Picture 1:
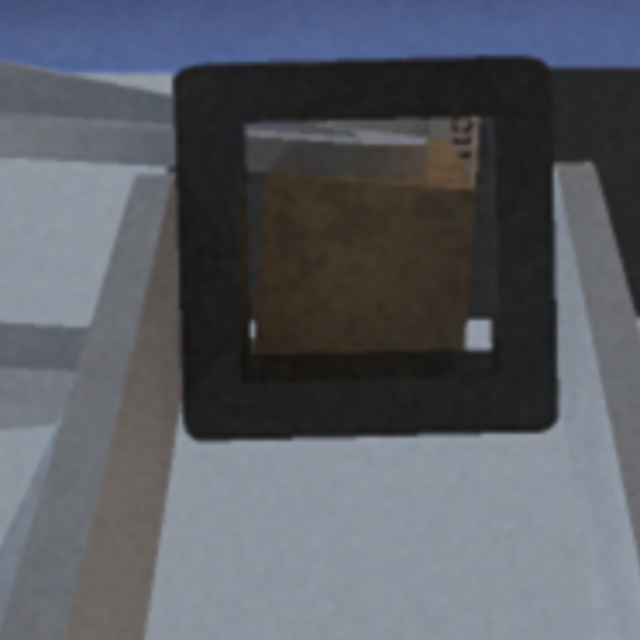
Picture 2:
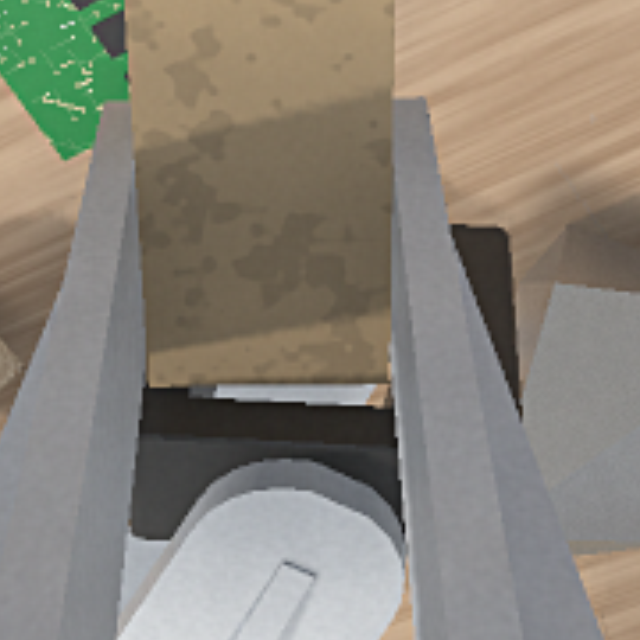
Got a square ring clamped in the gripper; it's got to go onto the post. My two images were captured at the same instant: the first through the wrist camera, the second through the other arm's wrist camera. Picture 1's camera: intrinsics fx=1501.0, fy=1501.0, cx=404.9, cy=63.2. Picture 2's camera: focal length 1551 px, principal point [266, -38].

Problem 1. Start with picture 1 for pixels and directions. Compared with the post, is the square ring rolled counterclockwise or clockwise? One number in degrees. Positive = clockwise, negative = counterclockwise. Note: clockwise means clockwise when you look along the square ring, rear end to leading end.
-5
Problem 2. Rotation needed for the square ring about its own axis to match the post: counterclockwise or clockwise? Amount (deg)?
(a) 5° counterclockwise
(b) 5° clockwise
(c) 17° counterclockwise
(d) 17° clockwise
b
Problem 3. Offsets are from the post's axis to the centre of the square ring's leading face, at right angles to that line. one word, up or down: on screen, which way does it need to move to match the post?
down
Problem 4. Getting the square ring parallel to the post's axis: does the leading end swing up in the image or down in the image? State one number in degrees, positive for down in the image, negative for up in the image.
0
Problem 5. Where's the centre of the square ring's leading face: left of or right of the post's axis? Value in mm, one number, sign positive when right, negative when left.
0.6
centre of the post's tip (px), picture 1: [363, 288]
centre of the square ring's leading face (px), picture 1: [368, 232]
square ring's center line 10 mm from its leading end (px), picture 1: [367, 247]
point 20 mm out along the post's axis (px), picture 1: [359, 329]
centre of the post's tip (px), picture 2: [270, 312]
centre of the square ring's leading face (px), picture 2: [332, 319]
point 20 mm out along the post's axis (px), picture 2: [274, 475]
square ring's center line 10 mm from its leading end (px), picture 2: [332, 402]
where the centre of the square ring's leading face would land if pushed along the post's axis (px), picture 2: [332, 310]
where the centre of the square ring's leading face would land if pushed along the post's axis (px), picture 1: [368, 230]
